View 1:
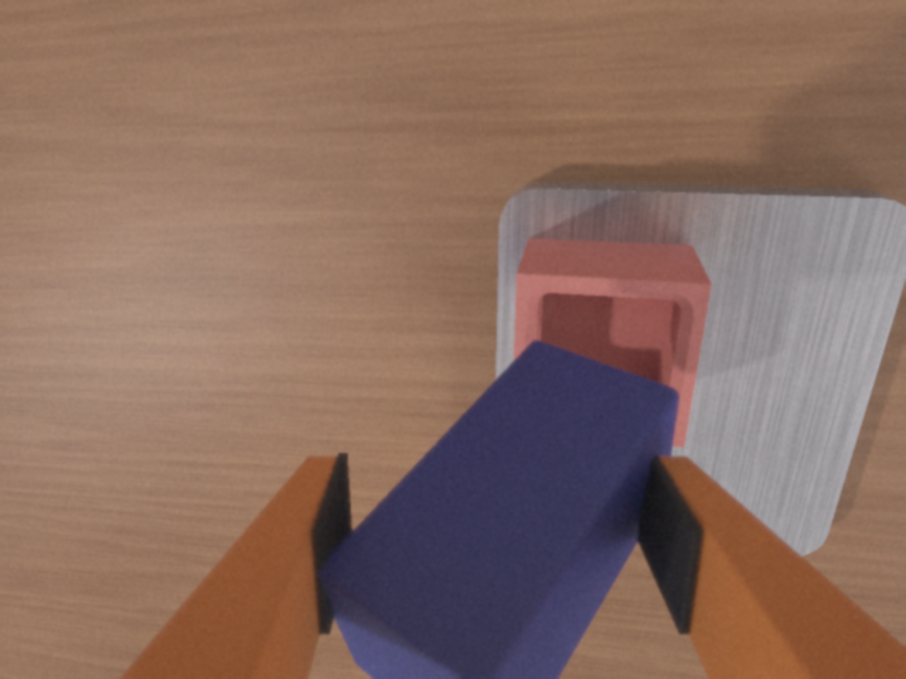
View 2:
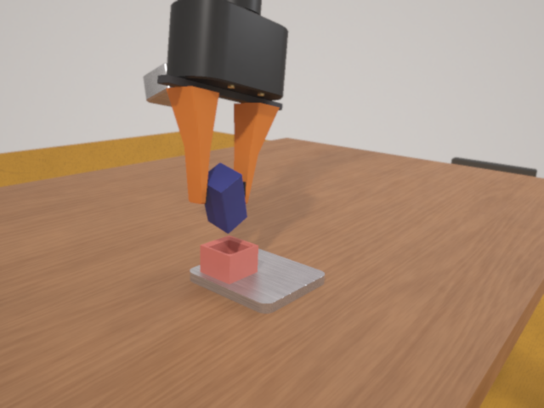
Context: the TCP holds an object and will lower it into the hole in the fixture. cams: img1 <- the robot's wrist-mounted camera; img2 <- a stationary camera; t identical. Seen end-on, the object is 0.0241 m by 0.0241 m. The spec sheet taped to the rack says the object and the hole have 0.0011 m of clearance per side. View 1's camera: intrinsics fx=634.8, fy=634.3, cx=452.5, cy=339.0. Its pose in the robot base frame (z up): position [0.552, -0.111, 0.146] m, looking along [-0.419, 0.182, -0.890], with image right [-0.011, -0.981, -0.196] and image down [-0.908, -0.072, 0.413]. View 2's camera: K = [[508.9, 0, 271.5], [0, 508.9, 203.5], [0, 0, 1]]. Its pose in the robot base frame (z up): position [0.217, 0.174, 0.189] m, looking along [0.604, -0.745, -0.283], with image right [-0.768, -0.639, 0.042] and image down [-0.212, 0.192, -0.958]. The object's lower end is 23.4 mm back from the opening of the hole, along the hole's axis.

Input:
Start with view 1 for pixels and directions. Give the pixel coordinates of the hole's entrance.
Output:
[603, 363]
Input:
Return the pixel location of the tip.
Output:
[599, 418]
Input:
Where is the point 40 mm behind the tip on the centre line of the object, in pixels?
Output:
[448, 621]
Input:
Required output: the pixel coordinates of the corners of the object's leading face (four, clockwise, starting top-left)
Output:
[531, 336], [681, 389], [665, 497], [537, 440]
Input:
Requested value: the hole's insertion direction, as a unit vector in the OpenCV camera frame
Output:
[0.20, -0.41, 0.89]
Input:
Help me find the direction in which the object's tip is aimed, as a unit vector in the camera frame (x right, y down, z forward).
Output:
[0.60, -0.56, 0.58]
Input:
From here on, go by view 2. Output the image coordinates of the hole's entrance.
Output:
[229, 245]
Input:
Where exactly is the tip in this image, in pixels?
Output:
[227, 218]
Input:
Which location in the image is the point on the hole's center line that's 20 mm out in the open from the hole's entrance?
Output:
[229, 222]
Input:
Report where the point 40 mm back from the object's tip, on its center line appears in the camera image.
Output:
[221, 184]
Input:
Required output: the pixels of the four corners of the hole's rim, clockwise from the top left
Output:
[207, 245], [229, 237], [251, 245], [229, 253]
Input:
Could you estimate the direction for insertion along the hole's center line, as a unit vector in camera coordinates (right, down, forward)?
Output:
[-0.04, 0.96, 0.28]
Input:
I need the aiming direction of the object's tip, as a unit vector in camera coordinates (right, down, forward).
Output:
[0.05, 0.69, 0.73]
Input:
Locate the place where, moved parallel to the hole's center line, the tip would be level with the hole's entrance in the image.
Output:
[227, 245]
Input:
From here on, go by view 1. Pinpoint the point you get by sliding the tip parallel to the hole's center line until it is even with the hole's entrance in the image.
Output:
[598, 354]
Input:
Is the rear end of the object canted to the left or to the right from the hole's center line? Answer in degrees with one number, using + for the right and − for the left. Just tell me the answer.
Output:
-28
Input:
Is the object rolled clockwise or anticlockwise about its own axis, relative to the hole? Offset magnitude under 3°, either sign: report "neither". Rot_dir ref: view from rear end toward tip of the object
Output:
neither
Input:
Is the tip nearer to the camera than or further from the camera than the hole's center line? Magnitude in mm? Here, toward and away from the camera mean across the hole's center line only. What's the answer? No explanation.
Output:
nearer, 1.9 mm
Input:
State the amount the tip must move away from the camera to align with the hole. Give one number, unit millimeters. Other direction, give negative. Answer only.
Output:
1.9
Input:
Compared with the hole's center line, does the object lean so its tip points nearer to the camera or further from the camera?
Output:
nearer
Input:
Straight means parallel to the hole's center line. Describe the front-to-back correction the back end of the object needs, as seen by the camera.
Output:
Leaning toward the camera
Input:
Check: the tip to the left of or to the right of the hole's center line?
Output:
left
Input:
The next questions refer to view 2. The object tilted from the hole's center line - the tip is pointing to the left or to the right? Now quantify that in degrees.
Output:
right, 7°
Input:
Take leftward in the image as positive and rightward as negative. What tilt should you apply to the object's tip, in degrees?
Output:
7°
